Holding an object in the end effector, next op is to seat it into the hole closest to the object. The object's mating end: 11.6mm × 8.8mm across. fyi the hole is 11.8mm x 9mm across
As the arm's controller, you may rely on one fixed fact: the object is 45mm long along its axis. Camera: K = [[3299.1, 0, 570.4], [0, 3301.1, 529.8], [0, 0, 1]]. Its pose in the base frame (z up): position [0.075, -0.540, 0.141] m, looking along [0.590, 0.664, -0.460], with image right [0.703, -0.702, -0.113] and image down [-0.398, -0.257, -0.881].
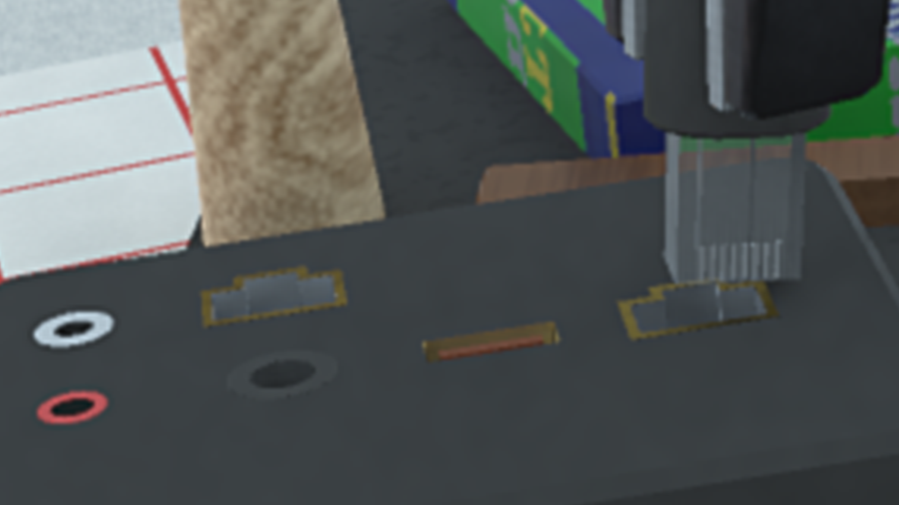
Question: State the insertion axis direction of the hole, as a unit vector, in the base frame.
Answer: [0.00, 0.00, -1.00]
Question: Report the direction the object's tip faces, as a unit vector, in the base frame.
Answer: [-0.09, 0.08, -0.99]
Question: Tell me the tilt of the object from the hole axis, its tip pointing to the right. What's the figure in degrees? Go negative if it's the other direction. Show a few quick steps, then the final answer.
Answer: Tip at (732, 270)
10 mm back along its center line: (735, 169)
If it were straight, that would be at (722, 170)
The difference has a component of 13.1 px to the right
At about 10.98 px/mm, that's 13.1 / 10.98 = 1.2 mm
Its top leans asin(1.2 / 10) = 7° that way, so its tip points to the left
So: -7
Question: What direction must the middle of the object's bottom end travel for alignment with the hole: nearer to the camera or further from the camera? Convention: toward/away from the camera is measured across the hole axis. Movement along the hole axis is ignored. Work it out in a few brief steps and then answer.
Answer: Tip at (732, 270), hole at (697, 309)
Gap along the axis ≈ 2.3 mm
Pushed straight in, it lands at (734, 293)
Its miss has a component of 12.3 px further from the camera
Scale that way ≈ 4.36 px/mm
Offset = 12.3 / 4.36 = 2.8 mm
So: nearer
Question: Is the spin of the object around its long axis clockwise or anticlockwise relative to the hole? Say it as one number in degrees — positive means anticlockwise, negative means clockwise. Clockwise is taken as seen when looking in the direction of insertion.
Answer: 0
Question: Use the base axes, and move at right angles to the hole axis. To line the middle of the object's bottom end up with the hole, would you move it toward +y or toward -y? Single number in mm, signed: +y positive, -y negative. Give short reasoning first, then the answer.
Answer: Move to the right ≈ -3.5 mm, along [0.71, -0.71, 0.00]
Move further from the camera ≈ -2.8 mm, along [0.71, 0.71, 0.00]
y: -3.5 × -0.71 + -2.8 × 0.71 = 0.5 mm
So: +0.5
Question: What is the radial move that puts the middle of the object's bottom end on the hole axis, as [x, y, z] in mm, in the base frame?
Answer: [-4.5, 0.5, 0.0]
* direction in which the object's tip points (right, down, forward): [-0.01, 0.89, 0.45]
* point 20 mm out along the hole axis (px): (676, 105)
